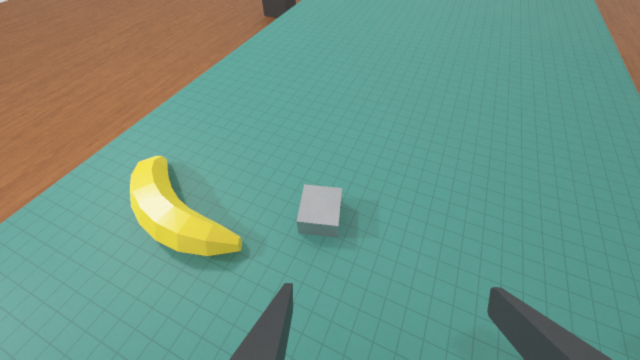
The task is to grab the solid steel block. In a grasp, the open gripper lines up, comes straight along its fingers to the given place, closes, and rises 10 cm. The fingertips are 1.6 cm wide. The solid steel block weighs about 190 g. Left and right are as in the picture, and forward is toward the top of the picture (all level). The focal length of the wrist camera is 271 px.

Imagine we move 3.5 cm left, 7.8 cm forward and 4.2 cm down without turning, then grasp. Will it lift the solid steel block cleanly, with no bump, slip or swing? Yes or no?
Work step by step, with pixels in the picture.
Open fingertips: [260, 210] and [382, 211]
Their height above the table: 2.0 cm
Way in: clear.
The fingers overlap it by 1.0 cm from their tips.
Width at the pads: 3.2 cm
Once gripped, the pads press on it head-on.
Weight: about 190 g
Center of mass: [320, 210]
The pads can hold that.
Answer: Yes

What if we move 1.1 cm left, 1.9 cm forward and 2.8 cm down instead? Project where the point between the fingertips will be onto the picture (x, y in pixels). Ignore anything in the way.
[359, 279]

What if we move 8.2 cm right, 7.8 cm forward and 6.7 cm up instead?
[558, 88]

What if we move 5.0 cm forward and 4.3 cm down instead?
[368, 244]

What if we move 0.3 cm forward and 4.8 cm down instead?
[375, 313]

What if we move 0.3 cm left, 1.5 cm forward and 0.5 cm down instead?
[377, 271]

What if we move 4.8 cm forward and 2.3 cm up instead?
[384, 194]

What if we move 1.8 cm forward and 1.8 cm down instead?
[379, 275]
